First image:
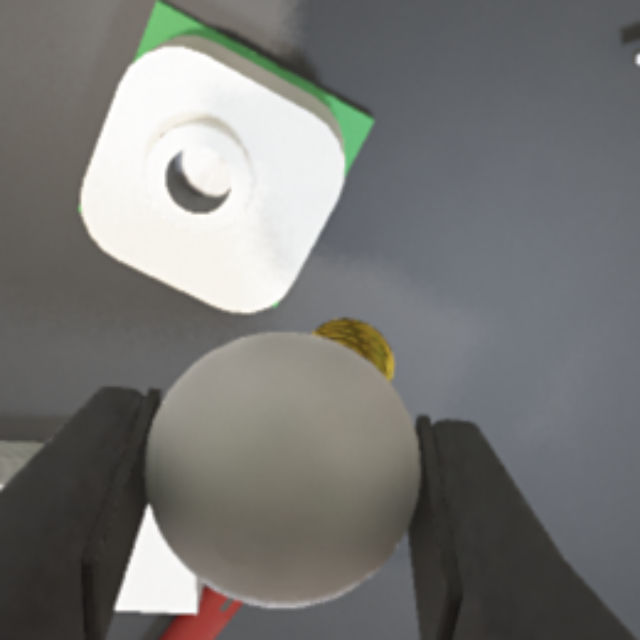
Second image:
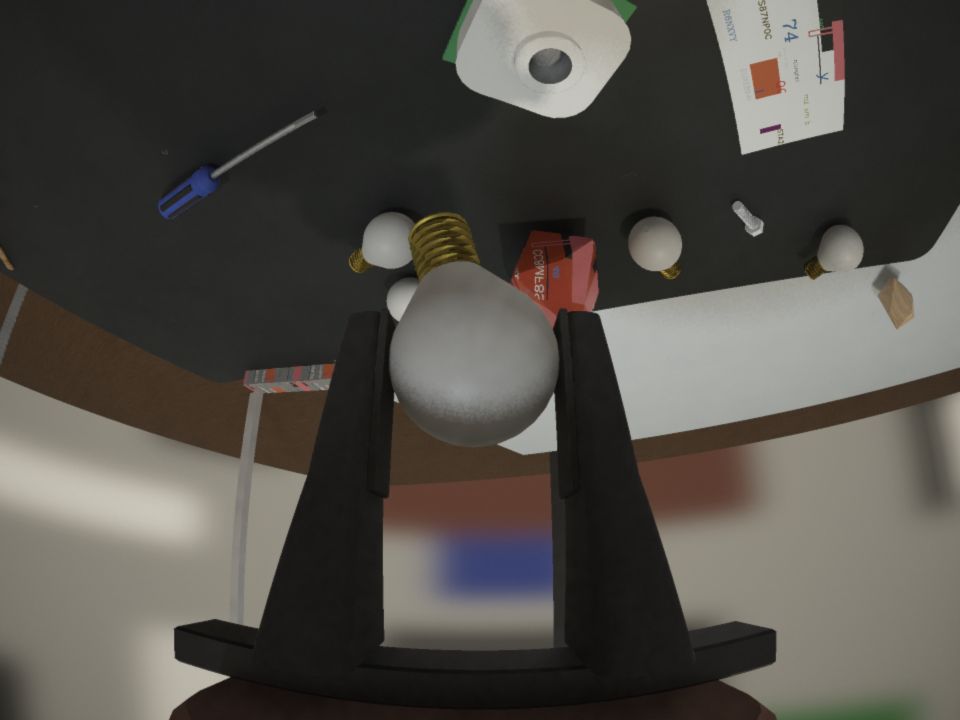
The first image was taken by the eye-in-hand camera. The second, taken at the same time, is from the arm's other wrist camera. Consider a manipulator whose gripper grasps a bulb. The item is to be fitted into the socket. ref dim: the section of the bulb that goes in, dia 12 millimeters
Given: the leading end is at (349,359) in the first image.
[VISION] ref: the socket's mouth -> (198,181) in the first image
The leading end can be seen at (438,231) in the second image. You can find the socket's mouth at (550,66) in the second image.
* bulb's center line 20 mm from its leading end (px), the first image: (304,433)
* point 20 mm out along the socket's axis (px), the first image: (182,211)
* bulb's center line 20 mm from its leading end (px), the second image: (462,320)
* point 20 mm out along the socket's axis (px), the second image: (558,101)
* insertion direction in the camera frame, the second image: [0.00, -0.92, 0.40]
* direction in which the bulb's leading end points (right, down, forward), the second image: [-0.25, -0.89, 0.38]
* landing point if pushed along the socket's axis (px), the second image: (452,60)
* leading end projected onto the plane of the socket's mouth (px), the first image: (345,204)
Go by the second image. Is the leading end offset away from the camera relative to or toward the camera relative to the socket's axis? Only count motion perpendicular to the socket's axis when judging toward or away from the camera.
toward
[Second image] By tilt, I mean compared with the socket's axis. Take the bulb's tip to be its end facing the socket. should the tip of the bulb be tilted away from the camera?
yes
